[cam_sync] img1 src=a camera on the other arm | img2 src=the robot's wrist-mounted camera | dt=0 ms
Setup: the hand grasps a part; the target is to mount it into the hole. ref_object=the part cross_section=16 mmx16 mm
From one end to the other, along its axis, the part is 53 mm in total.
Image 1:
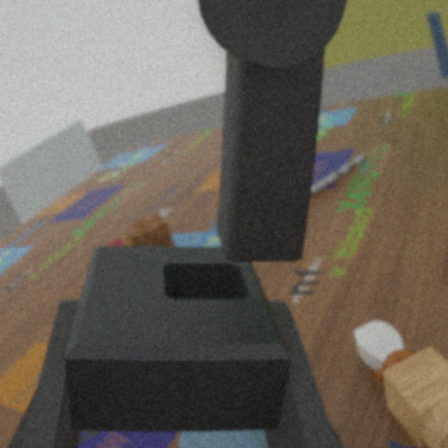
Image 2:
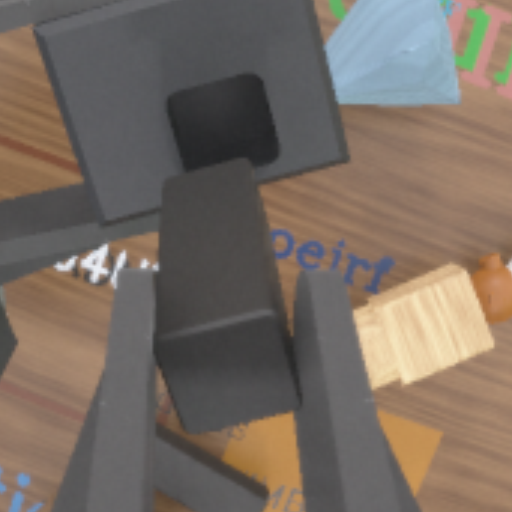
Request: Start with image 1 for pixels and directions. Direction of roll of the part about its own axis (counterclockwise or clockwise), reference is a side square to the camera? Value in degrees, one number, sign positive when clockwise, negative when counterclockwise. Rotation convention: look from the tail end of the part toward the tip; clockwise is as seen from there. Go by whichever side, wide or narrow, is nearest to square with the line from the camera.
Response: -14

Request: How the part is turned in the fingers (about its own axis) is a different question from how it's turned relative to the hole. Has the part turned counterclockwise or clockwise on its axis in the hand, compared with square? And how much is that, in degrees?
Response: Counterclockwise, 17 degrees

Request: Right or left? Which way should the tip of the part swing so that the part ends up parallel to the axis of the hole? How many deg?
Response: 0 degrees

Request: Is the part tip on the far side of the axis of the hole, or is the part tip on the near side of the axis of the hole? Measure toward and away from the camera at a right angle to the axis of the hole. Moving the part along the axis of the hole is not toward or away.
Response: Near side

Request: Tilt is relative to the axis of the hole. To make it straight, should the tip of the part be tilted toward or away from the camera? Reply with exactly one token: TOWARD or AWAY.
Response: TOWARD
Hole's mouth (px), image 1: [204, 280]
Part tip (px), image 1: [257, 245]
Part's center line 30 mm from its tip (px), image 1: [269, 103]
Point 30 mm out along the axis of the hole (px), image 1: [211, 148]
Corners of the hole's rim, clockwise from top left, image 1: [163, 263], [238, 263], [251, 299], [164, 299]
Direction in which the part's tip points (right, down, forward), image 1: [-0.01, 0.91, 0.42]
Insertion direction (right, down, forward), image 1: [-0.01, 0.92, 0.39]
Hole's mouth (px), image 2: [223, 128]
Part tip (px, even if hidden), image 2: [217, 207]
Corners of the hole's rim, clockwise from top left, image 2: [161, 95], [260, 68], [283, 160], [188, 185]
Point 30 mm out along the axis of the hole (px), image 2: [236, 189]
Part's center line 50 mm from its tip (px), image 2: [228, 364]
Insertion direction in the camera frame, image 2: [-0.06, -0.39, 0.92]
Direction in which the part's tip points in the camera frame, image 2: [-0.03, -0.40, 0.92]
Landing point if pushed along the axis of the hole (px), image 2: [213, 185]
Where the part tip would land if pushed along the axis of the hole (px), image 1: [253, 289]

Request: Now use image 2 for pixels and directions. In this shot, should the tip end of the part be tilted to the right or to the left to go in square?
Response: It should be tilted to the left.

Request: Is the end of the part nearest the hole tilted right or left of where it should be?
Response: right
